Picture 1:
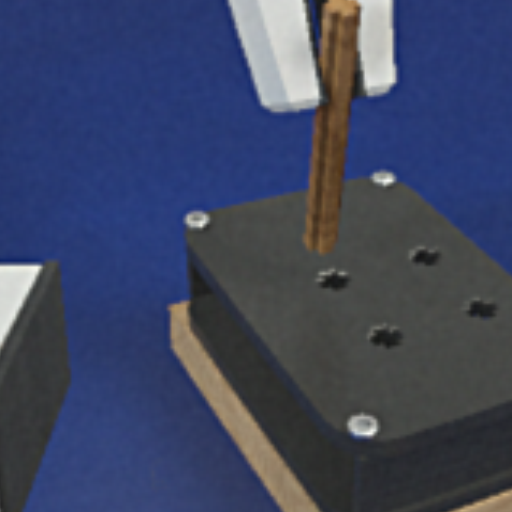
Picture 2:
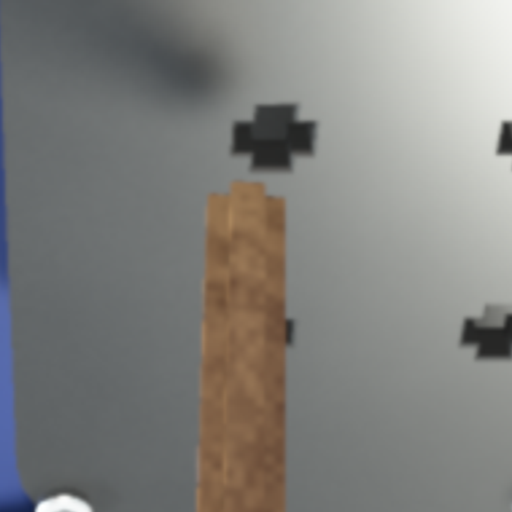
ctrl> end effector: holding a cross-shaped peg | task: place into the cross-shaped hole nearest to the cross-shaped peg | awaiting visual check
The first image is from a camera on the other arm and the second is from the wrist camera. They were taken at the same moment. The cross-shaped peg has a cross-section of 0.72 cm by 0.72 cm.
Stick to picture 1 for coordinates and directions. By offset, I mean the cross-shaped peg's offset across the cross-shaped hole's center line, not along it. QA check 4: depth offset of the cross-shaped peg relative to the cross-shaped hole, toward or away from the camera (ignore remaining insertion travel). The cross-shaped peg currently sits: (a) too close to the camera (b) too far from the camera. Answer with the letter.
a

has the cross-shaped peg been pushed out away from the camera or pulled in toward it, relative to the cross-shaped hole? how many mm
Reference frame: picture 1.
pulled in toward the camera, 1 mm

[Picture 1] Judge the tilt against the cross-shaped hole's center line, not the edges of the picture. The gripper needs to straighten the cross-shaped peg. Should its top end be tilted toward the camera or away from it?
away

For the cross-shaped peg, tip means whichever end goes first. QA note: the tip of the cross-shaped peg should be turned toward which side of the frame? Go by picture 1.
Right

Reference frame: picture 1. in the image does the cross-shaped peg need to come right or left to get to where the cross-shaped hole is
right

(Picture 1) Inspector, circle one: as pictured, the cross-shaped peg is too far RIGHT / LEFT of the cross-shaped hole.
Left
